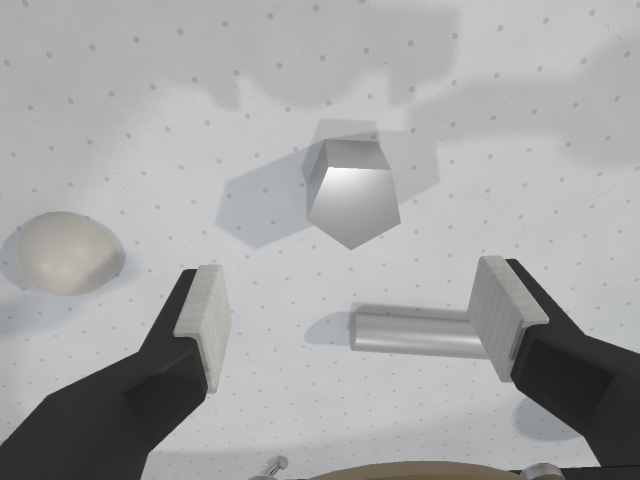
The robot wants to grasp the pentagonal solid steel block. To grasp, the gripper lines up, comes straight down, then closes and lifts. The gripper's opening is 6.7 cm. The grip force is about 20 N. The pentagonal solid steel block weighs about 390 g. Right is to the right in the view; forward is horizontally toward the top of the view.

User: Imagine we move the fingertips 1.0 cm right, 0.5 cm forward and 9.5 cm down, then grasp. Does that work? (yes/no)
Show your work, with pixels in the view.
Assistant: Open fingertips: [281, 155] and [423, 151]
Their height above the table: 2.0 cm
Way in: clear.
The fingers overlap it by 1.9 cm from their tips.
Width at the pads: 3.3 cm
Once gripped, the pads press on it about 20° from head-on.
Weight: about 390 g
Center of mass: [351, 189], 1.6 cm horizontally from the middle of where it's gripped
The pads can hold that.
Answer: yes
